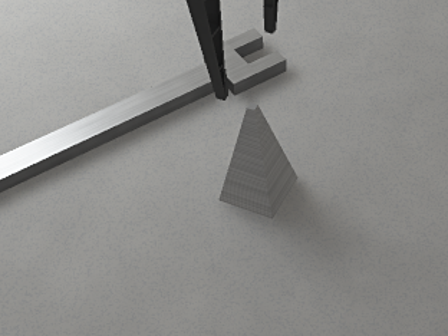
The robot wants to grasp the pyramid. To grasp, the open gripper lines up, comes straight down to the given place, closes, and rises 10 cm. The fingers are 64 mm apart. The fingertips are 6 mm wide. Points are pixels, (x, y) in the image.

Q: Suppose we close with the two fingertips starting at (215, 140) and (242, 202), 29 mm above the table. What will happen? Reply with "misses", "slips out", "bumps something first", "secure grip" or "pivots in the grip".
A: slips out
